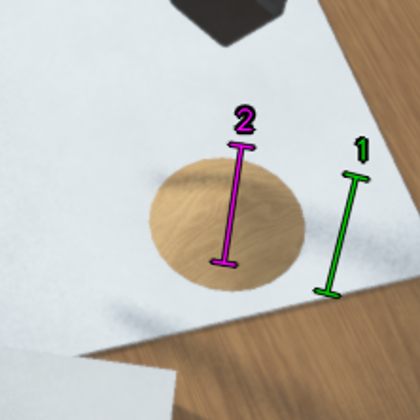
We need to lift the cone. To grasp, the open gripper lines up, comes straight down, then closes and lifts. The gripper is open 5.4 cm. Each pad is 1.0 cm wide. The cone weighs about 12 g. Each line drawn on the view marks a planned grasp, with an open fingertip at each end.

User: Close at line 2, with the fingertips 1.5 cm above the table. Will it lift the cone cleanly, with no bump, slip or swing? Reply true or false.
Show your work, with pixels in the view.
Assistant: Open fingertips: [223, 263] and [241, 146]
Way in: clear.
The fingers overlap it by 0.5 cm from their tips.
They meet a corner or a slope.
That's too steep for friction to hold.
Answer: false
